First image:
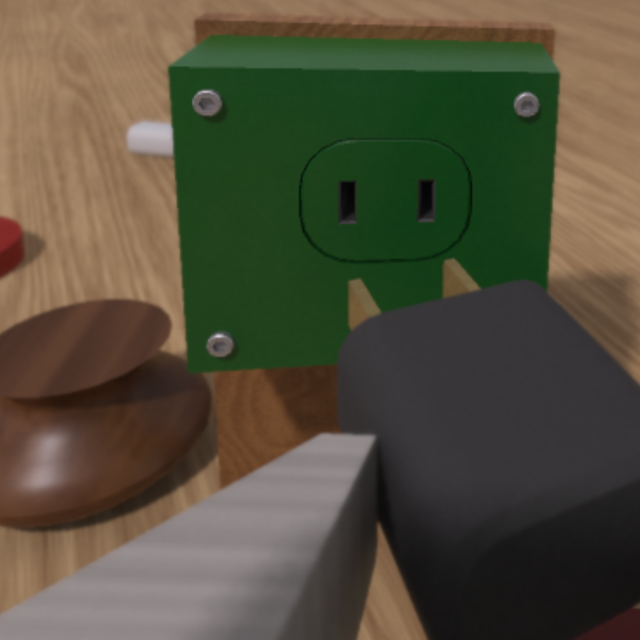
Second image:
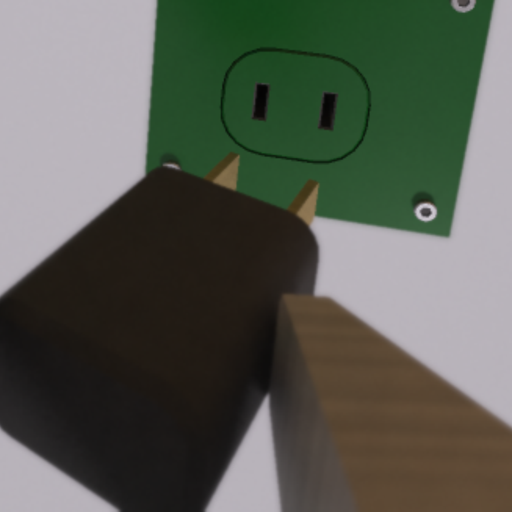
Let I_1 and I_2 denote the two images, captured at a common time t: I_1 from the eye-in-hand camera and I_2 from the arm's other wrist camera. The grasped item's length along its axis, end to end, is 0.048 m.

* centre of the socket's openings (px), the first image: (387, 201)
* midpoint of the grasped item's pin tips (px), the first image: (402, 289)
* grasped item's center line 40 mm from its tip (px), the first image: (547, 500)
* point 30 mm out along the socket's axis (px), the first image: (374, 296)
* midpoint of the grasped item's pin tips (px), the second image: (272, 184)
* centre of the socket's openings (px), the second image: (294, 106)
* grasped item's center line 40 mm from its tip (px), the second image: (123, 364)
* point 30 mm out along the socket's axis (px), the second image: (294, 194)
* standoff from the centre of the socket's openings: 28.2 mm
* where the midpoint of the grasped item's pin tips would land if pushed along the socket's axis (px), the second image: (276, 103)
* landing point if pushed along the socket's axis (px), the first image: (408, 202)

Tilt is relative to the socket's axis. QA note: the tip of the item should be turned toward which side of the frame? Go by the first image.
Right

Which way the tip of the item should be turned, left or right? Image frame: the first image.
It should be turned to the right.

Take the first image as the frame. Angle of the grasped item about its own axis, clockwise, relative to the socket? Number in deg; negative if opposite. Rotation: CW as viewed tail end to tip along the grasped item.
0

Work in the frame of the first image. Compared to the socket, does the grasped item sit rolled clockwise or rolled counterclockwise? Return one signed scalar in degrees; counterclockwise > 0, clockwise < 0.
0
